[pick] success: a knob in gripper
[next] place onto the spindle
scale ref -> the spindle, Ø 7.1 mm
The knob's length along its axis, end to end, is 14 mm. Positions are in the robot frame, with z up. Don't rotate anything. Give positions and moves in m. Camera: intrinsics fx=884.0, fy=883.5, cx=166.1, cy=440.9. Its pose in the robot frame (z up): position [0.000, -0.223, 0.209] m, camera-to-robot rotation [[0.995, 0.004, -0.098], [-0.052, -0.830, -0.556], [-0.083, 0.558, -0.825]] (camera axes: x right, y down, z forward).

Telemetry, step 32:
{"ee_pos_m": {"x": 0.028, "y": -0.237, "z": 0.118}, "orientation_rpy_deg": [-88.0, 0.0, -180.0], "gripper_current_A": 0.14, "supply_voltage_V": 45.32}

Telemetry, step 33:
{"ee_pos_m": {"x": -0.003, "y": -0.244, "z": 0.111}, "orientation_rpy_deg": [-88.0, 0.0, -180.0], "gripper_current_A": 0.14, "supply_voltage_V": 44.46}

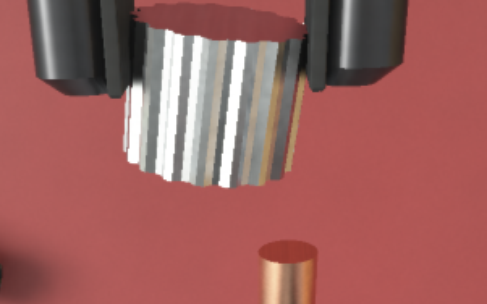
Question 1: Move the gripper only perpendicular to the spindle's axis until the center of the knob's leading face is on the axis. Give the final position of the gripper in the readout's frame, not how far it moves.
{"x": 0.006, "y": -0.244, "z": 0.109}
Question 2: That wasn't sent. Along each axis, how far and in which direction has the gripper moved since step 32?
{"x": -0.031, "y": -0.007, "z": -0.007}
